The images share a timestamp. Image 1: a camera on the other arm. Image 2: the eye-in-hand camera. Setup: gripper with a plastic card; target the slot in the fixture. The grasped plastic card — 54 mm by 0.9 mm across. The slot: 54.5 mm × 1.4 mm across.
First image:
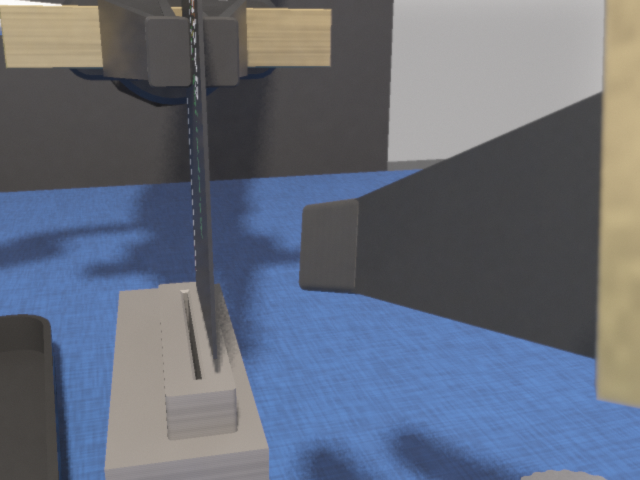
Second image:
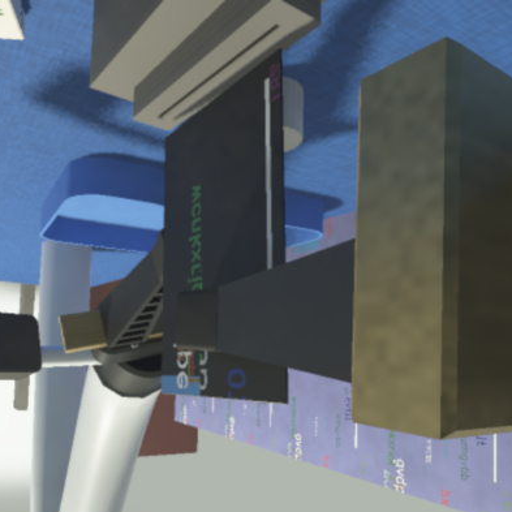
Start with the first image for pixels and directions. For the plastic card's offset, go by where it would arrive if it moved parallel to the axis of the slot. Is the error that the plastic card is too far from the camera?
No
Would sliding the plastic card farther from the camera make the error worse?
No
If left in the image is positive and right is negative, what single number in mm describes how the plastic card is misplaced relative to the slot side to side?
-4 mm
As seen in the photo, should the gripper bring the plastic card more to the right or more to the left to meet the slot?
It should bring it more to the left.
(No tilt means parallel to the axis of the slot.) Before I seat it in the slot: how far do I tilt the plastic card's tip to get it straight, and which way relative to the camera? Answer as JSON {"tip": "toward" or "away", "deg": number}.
{"tip": "away", "deg": 3}
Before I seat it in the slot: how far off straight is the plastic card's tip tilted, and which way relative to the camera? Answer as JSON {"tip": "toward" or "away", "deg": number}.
{"tip": "toward", "deg": 3}
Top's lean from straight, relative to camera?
3° away from the camera.
